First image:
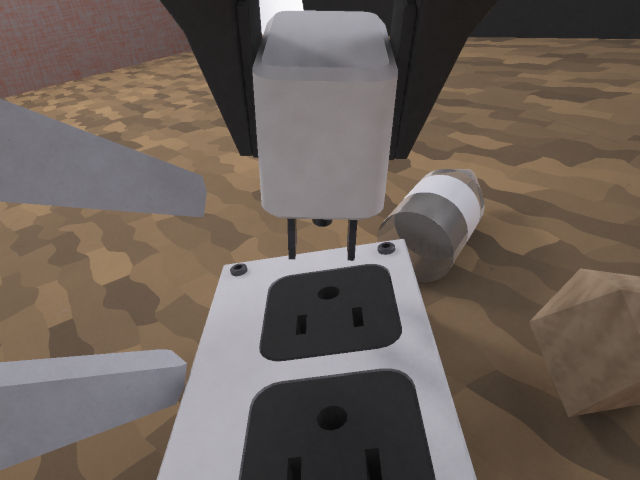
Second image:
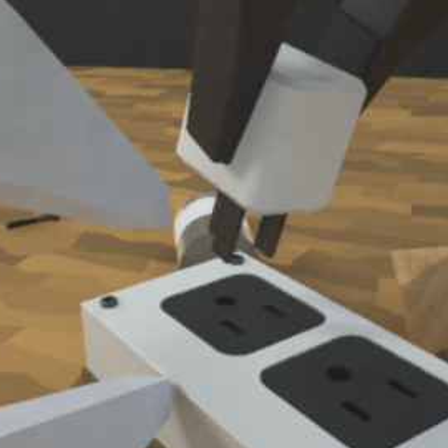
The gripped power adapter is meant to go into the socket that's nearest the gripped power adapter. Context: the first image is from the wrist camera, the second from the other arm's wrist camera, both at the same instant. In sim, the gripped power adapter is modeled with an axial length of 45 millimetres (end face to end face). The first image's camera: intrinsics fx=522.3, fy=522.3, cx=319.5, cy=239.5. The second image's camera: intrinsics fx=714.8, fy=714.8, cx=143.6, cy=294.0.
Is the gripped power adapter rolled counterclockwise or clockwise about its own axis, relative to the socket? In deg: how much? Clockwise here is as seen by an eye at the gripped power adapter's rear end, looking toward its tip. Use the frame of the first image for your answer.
clockwise, 1.6°

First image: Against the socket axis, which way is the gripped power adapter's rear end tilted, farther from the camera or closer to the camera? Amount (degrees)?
closer, 11.0°

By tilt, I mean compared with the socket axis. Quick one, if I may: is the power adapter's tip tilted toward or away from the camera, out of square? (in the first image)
Away

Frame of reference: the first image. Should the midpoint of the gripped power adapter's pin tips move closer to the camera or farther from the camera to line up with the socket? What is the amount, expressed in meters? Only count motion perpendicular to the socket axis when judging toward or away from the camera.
closer, 0.006 m
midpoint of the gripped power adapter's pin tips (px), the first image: [321, 237]
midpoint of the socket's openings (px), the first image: [329, 307]
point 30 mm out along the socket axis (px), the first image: [306, 189]
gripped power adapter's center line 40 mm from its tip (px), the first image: [325, 62]
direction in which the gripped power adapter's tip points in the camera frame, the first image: [-0.01, 0.78, 0.62]
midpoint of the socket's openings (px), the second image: [240, 310]
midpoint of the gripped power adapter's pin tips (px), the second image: [229, 244]
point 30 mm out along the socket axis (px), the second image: [241, 194]
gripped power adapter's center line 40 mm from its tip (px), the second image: [276, 80]
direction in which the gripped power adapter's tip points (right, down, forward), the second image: [-0.19, 0.84, 0.52]
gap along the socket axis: 0.015 m
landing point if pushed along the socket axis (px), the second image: [229, 300]
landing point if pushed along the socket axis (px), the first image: [332, 292]

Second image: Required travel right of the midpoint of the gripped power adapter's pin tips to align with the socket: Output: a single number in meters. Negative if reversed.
+0.003

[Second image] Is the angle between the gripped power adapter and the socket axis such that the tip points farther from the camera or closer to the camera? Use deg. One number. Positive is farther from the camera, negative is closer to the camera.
+1.7

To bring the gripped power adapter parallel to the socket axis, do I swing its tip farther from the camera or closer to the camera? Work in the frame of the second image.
closer
